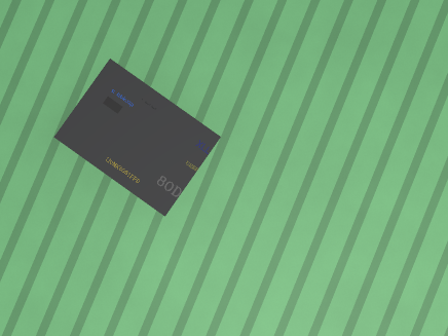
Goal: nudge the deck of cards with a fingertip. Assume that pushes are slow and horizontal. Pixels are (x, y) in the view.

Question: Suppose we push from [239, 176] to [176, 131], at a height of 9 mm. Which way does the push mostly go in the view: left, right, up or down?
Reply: left

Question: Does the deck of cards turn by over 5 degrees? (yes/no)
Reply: yes
